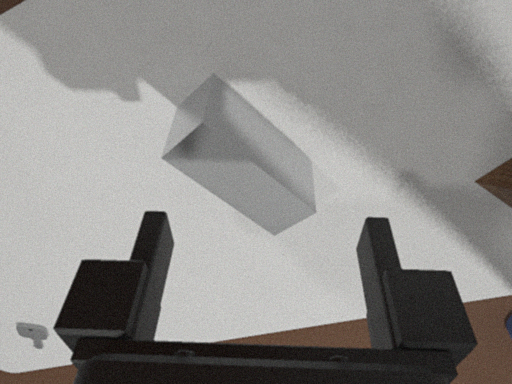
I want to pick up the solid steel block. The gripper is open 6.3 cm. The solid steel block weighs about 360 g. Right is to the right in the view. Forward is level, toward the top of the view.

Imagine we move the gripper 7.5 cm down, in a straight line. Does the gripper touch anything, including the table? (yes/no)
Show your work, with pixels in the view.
Path of the gripper's tip: (265, 229) to (268, 103)
Height above the table: 5.5 cm to -2.0 cm
After 2.4 cm, a finger hits the solid steel block at (178, 169).
Answer: yes

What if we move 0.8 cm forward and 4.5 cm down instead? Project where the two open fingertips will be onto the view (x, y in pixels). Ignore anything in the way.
(189, 127) and (346, 131)

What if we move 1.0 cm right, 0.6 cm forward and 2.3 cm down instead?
(208, 168) and (382, 172)

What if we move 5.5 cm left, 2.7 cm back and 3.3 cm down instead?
(73, 204) and (212, 208)

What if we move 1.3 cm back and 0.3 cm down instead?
(179, 242) and (351, 247)

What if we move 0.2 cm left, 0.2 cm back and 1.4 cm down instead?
(174, 199) and (347, 204)

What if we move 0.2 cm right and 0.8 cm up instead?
(174, 245) and (370, 251)

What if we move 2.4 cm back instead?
(181, 267) and (347, 272)
